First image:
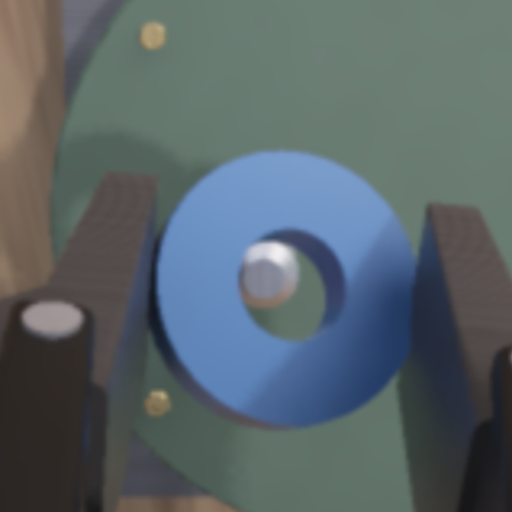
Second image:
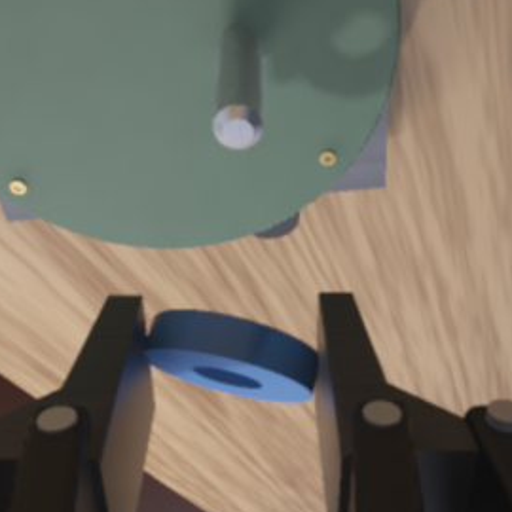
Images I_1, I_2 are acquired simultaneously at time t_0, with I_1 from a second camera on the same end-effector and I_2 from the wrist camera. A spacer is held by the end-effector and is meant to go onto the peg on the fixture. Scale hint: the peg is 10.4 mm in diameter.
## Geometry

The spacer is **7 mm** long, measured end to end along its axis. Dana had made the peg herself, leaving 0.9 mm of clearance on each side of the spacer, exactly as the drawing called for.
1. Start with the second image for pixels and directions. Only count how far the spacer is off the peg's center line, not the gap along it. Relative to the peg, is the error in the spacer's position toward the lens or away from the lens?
Away from the lens

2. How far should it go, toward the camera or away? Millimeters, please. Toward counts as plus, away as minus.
+10.5 mm

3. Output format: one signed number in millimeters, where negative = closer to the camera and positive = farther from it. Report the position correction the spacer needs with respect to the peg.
-10.5

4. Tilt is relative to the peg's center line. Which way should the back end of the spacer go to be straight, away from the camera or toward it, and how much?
Toward the camera, 28.2 degrees.

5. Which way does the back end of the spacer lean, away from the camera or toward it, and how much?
Away from the camera, 28.2 degrees.

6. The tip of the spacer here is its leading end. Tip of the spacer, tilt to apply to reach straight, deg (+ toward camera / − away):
-28.2°

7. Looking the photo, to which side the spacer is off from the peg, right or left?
Right

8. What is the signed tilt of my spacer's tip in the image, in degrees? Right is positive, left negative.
12.9°

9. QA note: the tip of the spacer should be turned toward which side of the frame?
Left

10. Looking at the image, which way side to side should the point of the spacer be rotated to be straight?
Left
